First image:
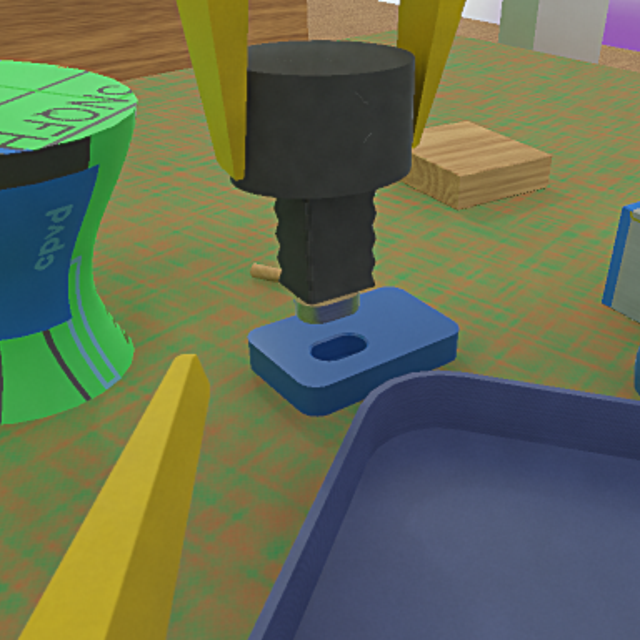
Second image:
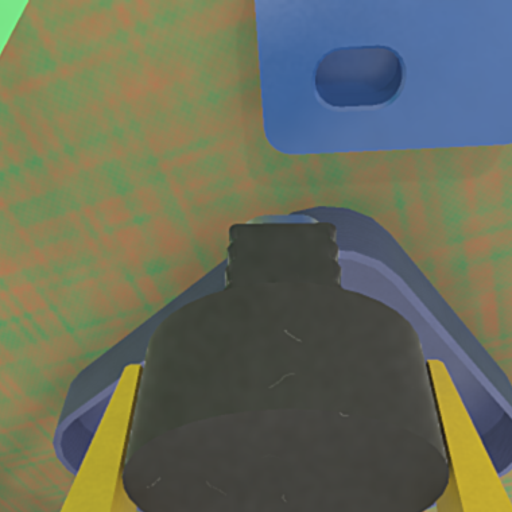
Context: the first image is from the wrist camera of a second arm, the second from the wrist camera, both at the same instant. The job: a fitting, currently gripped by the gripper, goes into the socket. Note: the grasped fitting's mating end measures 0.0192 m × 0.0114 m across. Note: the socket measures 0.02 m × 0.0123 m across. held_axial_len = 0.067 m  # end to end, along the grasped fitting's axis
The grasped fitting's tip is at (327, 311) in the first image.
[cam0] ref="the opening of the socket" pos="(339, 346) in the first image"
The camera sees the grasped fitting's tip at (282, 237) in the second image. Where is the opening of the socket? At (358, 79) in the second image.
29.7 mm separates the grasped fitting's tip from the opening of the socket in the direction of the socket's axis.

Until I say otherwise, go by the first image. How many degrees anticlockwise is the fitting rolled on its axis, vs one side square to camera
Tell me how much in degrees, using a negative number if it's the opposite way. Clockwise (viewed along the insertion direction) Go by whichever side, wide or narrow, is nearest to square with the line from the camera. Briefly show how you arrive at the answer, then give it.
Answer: Across its tip, its midline runs from (300, 319) to (354, 302)
Square to the camera, that would run from (295, 311) to (359, 310)
So it's rolled about 32° anticlockwise
Answer: +32
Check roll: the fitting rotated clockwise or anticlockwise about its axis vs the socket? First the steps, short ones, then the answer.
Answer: Across its tip, its midline runs from (300, 319) to (354, 302)
Matched to the socket, that would run from (300, 320) to (353, 302)
So it's rolled about 2° clockwise
Answer: Clockwise
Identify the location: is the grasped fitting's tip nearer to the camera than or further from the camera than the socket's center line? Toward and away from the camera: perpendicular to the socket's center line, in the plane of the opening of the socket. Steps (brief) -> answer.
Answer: The first image: tip at (327, 311), socket at (339, 346)
The second image: tip at (282, 237), socket at (358, 79)
Let g be the gap along the axis, d the offset away from the first image's camera, and s the offset to the right in the first image
s ≈ -3.2 mm
In the first image it looks 10.0 mm out along the axis: 0.85 g + 0.53 d = 10.0
In the second image it looks 24.5 mm out along the axis: 0.34 g - 0.59 d + 0.73 s = 24.5
Solving: g = 29.5 mm, d = -28.5 mm
Answer: Nearer
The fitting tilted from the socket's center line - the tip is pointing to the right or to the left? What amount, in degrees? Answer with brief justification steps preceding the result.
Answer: Tip at (327, 311)
50 mm back along its center line: (323, 132)
If it were straight, that would be at (323, 132)
The difference has a component of 0.0 px to the right
At about 4.16 px/mm, that's 0.0 / 4.16 = 0.0 mm
Its rear end leans asin(0.0 / 50) = 0° that way
Answer: 0 degrees
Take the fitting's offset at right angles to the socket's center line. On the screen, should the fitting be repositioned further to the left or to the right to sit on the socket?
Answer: It should be repositioned further to the right.
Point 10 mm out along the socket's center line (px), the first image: (338, 320)
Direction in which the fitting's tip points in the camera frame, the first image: [-0.08, 0.81, 0.58]
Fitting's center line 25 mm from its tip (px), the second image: (283, 307)
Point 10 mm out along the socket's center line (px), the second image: (363, 96)
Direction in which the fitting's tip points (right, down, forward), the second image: [-0.01, -0.73, 0.69]
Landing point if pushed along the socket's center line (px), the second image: (281, 173)
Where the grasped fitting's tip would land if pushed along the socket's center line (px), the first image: (329, 395)
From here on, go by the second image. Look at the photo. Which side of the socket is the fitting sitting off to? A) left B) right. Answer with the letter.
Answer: A
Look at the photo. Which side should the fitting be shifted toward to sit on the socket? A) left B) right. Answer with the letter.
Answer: B
